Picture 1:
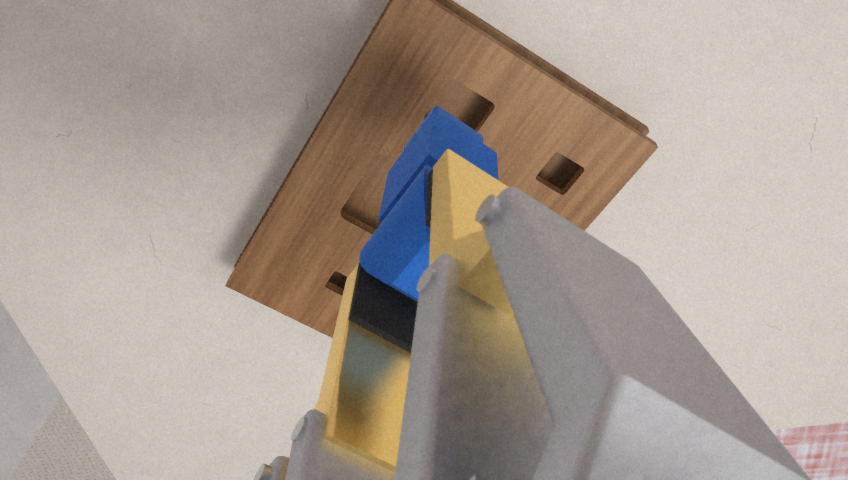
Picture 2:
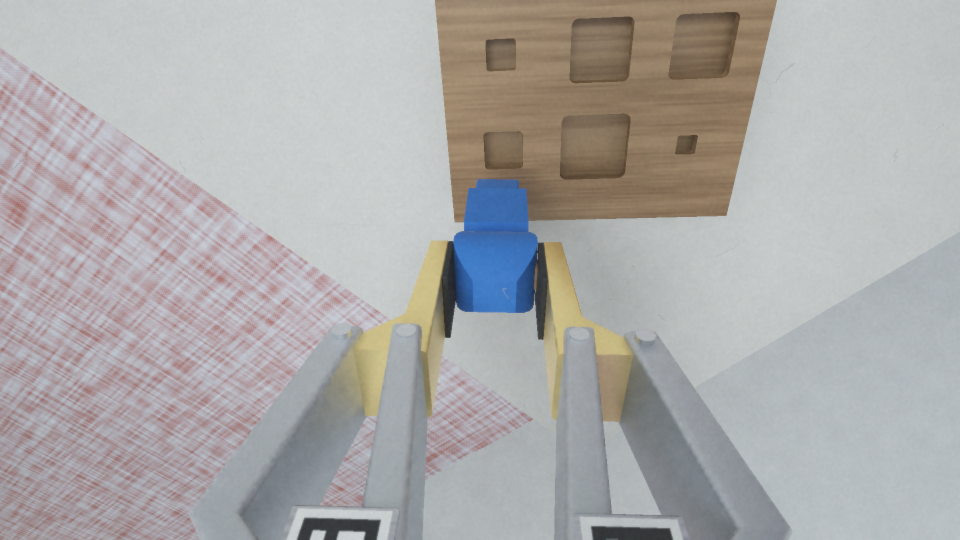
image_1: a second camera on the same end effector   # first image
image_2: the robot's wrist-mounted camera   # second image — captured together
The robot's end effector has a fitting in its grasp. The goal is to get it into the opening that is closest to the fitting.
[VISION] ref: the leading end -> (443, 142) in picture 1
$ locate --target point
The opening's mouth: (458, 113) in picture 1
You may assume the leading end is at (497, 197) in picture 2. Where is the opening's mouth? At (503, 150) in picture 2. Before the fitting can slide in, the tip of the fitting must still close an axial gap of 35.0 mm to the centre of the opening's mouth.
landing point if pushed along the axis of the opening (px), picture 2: (498, 165)
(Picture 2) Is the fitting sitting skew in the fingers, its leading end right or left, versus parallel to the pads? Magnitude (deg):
0°
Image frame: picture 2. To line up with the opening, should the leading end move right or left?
right
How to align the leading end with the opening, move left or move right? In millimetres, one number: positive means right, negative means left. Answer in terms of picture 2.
2
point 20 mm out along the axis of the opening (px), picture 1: (458, 138)
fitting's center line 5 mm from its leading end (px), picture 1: (442, 150)
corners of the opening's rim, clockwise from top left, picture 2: (483, 132), (522, 131), (523, 168), (485, 169)
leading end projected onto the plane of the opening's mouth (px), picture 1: (445, 96)
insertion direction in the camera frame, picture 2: [0.03, -0.55, 0.84]
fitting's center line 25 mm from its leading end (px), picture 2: (496, 228)
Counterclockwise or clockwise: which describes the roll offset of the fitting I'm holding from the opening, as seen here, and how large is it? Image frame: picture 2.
Clockwise, 2°.
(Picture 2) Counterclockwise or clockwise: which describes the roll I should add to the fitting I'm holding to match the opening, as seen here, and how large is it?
Counterclockwise, 2°.
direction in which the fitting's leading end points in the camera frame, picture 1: [0.06, -0.53, 0.85]
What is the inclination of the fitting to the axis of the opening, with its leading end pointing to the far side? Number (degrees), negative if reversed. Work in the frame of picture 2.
-1
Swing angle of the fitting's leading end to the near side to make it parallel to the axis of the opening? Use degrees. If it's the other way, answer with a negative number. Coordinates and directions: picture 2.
-1
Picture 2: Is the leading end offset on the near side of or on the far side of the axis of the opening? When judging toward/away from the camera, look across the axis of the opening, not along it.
far side
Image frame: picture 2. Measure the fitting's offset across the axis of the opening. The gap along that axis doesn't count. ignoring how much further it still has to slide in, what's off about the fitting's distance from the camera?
it's too far
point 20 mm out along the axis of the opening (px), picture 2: (503, 167)
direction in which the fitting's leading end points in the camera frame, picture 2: [0.03, -0.56, 0.82]
